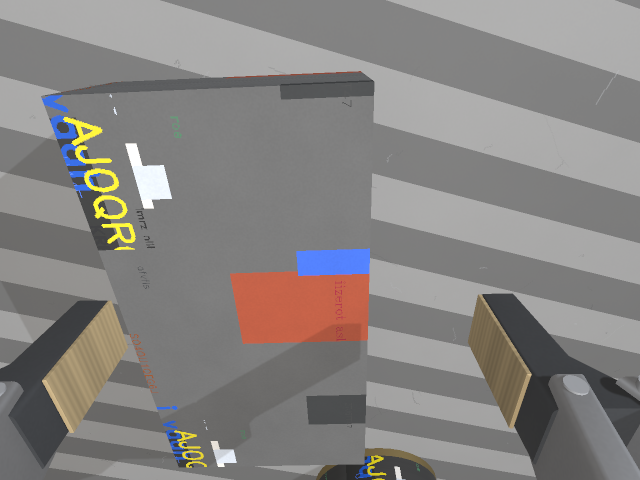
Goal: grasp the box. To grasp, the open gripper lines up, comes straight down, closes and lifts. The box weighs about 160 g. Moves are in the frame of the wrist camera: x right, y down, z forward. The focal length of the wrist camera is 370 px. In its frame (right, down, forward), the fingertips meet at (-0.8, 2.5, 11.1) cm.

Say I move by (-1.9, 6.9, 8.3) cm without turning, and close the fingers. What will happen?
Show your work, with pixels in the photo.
Open fingertips: (168, 419) and (370, 417)
Their height above the table: 2.2 cm
Way in: clear.
The fingers overlap it by 1.9 cm from their tips.
Width at the pads: 9.1 cm
Once gripped, the pads press on it head-on.
Weight: about 160 g
Center of mass: (256, 298), 7.6 cm horizontally from the middle of where it's gripped
The pads can hold that.
Answer: It's held firmly, and lifts cleanly.

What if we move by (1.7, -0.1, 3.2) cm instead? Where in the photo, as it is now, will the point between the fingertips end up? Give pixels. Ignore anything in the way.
(345, 299)

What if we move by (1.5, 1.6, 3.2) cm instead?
(338, 343)
